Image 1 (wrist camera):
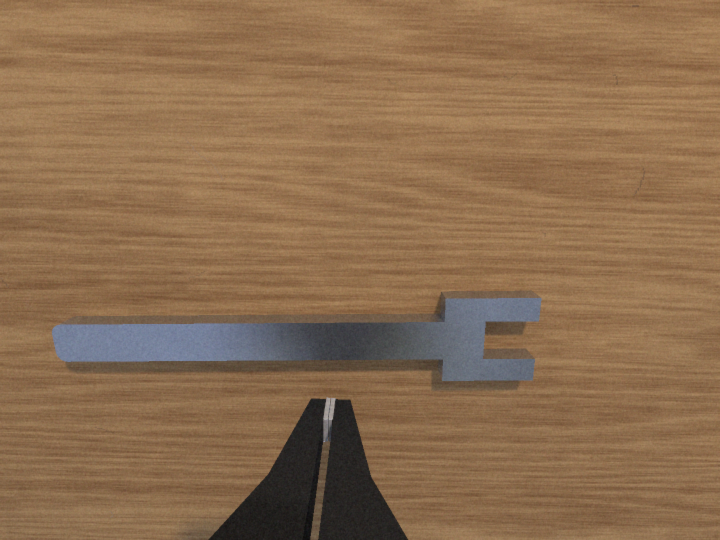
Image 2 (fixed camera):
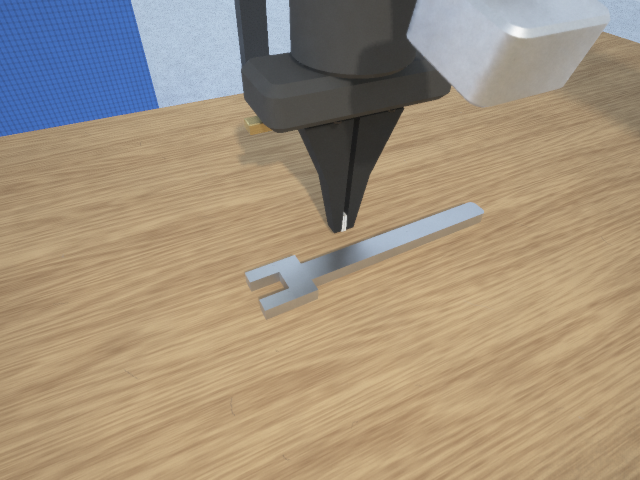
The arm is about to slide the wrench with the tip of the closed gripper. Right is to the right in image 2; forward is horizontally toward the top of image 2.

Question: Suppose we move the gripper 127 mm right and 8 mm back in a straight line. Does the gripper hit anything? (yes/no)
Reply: yes
